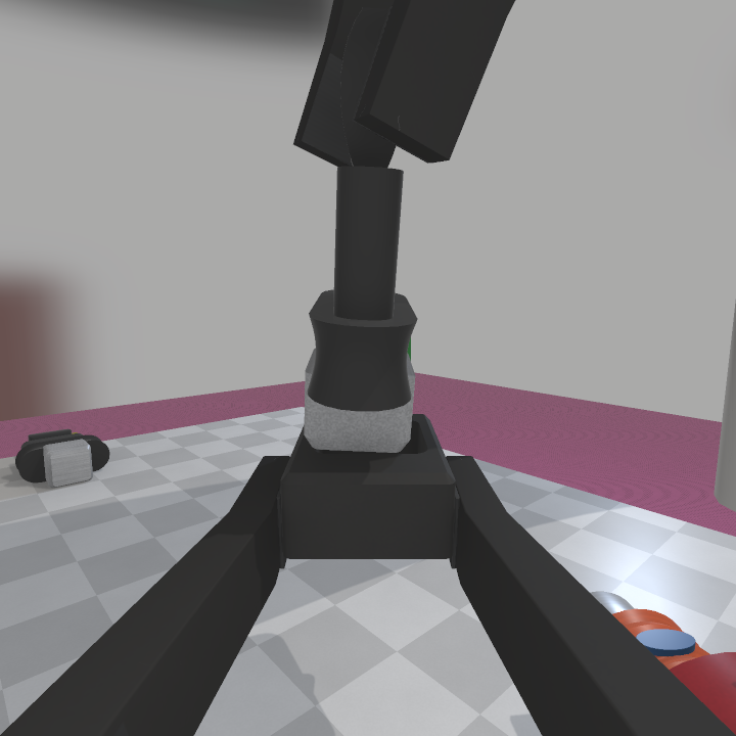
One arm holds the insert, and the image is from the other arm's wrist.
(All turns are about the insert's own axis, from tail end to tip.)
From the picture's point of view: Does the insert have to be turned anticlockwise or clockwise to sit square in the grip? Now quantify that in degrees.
anticlockwise, 24 degrees

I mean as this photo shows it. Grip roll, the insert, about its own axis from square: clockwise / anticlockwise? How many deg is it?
clockwise, 24 degrees

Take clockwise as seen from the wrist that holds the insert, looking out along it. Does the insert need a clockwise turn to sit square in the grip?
no
